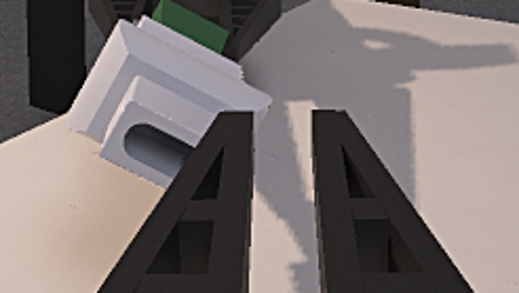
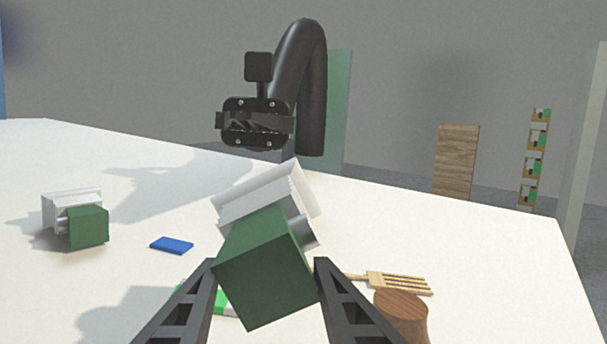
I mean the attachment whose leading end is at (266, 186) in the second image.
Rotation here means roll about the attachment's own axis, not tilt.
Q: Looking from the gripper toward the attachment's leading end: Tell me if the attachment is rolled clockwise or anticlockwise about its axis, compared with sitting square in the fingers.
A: Anticlockwise
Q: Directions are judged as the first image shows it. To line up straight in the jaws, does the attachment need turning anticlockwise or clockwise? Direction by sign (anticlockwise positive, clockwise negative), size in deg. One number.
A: +25.7
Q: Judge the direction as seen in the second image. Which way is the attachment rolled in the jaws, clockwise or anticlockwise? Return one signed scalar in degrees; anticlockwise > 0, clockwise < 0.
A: +25.7
